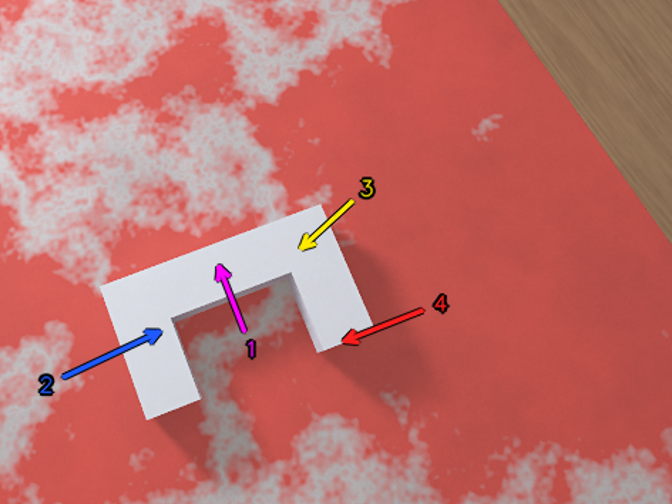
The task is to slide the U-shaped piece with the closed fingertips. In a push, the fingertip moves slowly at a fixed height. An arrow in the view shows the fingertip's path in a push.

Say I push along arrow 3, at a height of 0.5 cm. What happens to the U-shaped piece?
It slides along with almost no turn.
